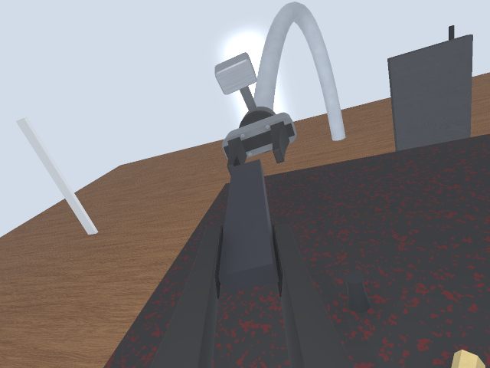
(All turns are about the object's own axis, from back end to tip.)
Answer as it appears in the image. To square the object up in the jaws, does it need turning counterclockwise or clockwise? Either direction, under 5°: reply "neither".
clockwise

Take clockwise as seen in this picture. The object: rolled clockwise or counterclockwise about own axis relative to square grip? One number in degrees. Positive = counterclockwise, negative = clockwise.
16

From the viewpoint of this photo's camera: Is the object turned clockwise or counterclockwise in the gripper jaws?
counterclockwise

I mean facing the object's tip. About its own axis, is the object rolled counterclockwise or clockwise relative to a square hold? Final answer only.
clockwise
